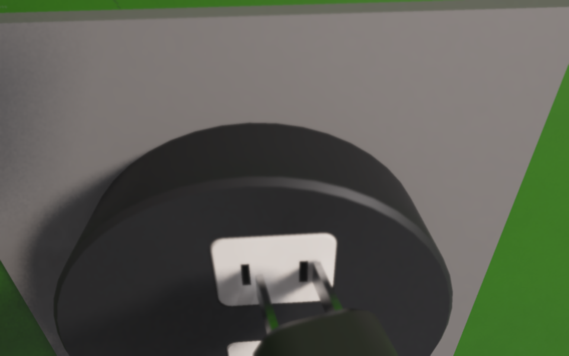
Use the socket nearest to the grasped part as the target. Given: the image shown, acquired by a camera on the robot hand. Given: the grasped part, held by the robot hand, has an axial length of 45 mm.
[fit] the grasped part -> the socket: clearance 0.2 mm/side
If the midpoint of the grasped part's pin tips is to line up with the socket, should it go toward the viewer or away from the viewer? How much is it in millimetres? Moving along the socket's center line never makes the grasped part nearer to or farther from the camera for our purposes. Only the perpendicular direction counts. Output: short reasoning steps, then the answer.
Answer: Tip at (287, 276), socket at (274, 273)
Gap along the axis ≈ 1.7 mm
Pushed straight in, it lands at (287, 270)
Its miss has a component of 1.4 px toward the viewer
Scale that way ≈ 3.15 px/mm
Offset = 1.4 / 3.15 = 0.4 mm
So: away, 0.4 mm

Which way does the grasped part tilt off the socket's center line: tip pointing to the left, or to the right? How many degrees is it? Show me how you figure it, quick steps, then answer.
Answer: Tip at (287, 276)
10 mm back along its center line: (302, 315)
If it were straight, that would be at (291, 316)
The difference has a component of 10.8 px to the right
At about 5.11 px/mm, that's 10.8 / 5.11 = 2.1 mm
Its tail end leans asin(2.1 / 10) = 12° that way, so its tip points to the left
So: left, 12°

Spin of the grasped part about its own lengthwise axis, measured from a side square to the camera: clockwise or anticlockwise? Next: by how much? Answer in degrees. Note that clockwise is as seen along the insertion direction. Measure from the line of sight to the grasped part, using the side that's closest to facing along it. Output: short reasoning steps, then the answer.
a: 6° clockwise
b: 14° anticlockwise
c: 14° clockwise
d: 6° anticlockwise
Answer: Across its tip, its midline runs from (255, 283) to (318, 269)
Square to the camera, that would run from (256, 288) to (318, 264)
So it's rolled about 14° clockwise
So: c

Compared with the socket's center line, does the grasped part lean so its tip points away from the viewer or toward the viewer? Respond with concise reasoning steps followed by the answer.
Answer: Tip at (287, 276)
10 mm back along its center line: (302, 315)
If it were straight, that would be at (291, 316)
The difference has a component of 1.1 px away from the viewer
At about 3.22 px/mm, that's 1.1 / 3.22 = 0.3 mm
Its tail end leans asin(0.3 / 10) = 2° that way, so its tip points toward the viewer
So: toward

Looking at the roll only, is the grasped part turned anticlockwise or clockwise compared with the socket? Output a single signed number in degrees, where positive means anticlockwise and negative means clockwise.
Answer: -1

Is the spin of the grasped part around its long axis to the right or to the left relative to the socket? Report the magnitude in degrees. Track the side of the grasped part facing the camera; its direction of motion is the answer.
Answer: right, 1°

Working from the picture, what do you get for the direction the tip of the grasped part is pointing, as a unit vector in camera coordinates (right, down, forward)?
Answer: [-0.27, -0.56, 0.78]

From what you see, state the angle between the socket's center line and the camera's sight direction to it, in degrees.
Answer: 48°

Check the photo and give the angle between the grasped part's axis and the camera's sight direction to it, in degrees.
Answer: 52°

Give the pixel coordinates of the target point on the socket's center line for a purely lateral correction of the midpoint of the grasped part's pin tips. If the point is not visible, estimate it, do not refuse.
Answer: (275, 279)
